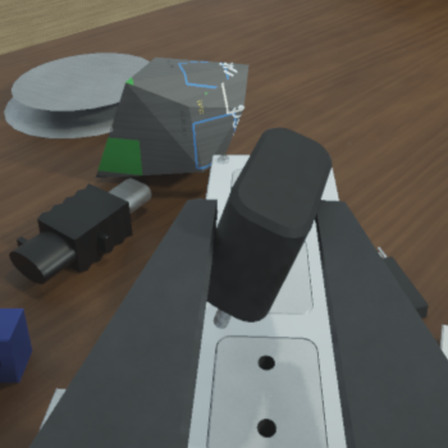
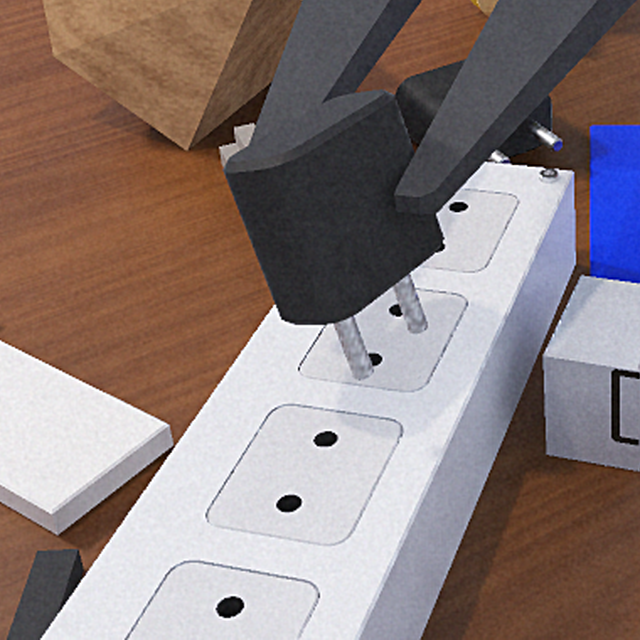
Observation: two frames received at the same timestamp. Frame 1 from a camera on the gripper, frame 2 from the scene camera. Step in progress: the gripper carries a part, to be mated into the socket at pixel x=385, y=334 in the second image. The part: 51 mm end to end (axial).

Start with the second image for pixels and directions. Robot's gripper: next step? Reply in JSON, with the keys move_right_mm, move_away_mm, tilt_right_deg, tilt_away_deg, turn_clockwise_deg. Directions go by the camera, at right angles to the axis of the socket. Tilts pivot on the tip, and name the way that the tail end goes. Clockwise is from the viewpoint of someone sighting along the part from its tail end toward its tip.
{"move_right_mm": -1.1, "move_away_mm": 23.3, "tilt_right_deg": 13, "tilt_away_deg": -15, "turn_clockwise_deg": -16}
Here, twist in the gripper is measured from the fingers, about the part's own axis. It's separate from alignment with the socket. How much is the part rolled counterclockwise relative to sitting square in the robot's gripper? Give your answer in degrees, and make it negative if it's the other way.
-17.7
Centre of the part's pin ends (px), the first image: (231, 297)
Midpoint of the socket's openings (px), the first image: (266, 393)
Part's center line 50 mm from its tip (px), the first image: (285, 175)
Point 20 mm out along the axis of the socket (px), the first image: (265, 337)
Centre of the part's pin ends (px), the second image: (392, 352)
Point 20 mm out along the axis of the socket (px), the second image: (378, 260)
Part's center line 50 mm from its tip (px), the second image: (311, 130)
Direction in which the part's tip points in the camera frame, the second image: [0.29, 0.91, 0.28]
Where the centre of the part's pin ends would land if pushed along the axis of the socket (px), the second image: (397, 399)
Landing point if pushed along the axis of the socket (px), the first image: (232, 328)
